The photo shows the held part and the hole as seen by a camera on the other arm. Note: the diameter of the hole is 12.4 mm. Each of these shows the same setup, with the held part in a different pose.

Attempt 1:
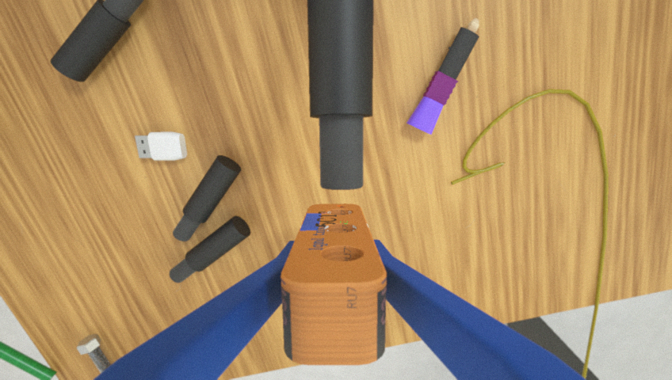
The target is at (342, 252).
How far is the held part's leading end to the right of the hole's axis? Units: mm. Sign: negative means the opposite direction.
0.0
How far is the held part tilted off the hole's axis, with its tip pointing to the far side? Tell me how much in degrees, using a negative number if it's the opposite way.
0

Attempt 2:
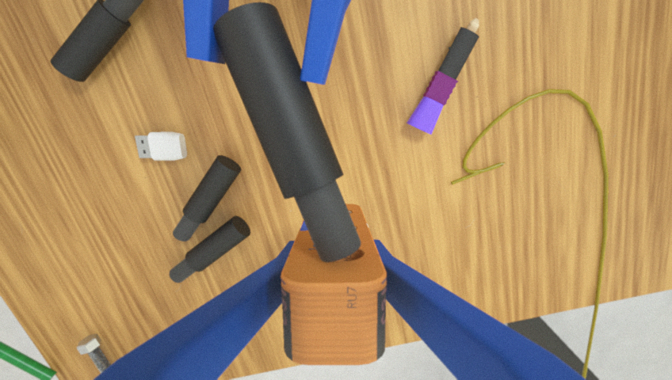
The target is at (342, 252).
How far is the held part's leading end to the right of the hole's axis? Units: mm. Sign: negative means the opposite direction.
-0.3
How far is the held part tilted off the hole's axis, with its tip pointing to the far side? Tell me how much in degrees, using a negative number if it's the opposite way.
-1

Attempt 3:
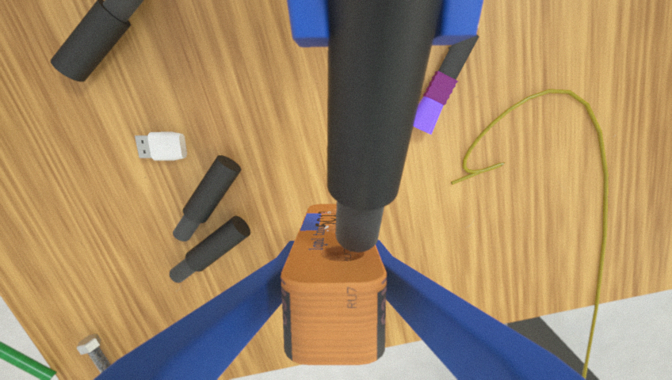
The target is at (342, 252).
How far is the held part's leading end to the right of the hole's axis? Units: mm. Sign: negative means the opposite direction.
4.2
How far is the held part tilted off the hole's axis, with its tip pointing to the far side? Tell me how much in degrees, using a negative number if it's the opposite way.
34

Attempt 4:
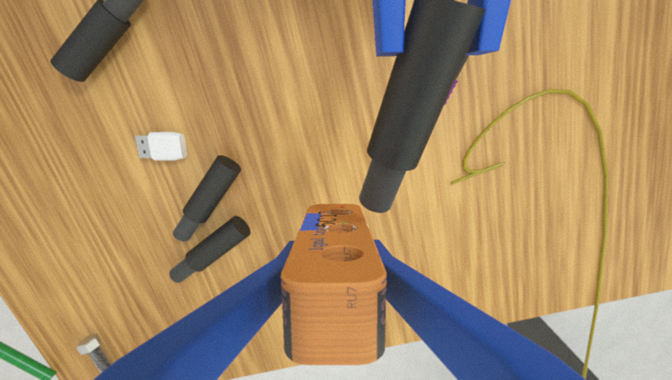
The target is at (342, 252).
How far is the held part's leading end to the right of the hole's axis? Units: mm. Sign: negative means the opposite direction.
10.4
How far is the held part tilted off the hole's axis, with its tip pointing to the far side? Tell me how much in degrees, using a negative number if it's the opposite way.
26
